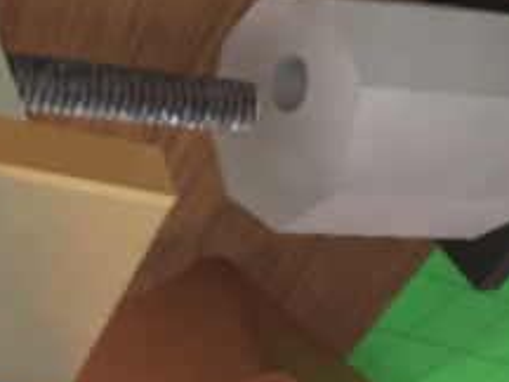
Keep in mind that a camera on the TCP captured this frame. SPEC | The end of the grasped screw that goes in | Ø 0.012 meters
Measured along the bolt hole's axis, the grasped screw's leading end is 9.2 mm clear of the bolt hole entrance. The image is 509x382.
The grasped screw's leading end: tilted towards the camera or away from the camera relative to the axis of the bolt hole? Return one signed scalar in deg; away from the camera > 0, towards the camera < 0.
0
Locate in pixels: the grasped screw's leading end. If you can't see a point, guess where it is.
(247,108)
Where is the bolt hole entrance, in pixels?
(288,82)
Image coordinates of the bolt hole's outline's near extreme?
(308,83)
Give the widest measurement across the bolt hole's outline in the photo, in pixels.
60 px
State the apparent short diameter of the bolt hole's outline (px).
37 px
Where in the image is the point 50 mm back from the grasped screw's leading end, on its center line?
(23,81)
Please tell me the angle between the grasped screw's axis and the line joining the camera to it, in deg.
58 degrees
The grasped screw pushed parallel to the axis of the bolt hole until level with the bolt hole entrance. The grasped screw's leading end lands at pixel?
(285,110)
